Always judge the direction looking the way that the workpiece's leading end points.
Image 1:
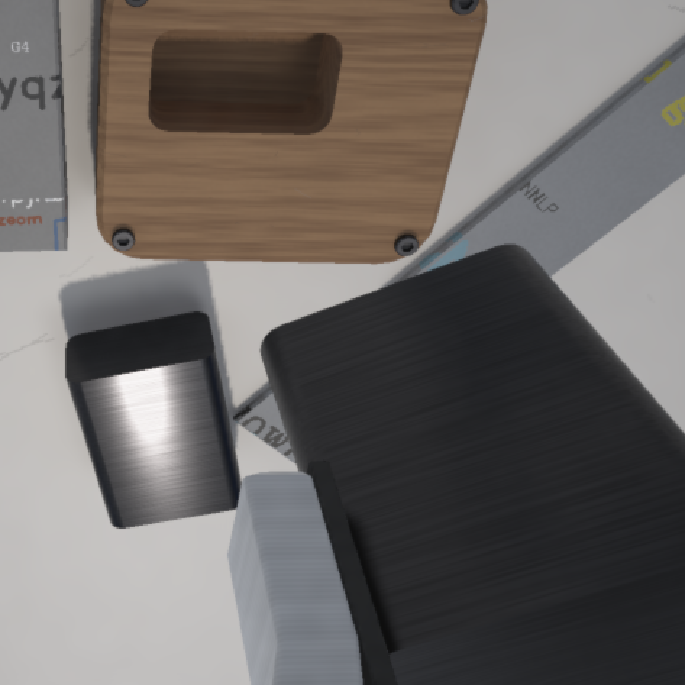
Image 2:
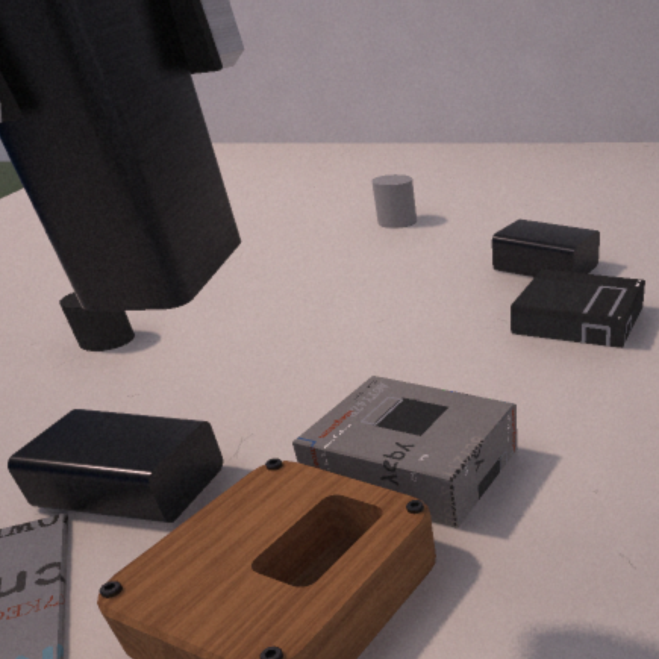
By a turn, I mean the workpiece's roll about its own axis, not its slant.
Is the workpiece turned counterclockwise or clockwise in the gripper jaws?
counterclockwise
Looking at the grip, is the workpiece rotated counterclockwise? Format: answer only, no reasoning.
yes
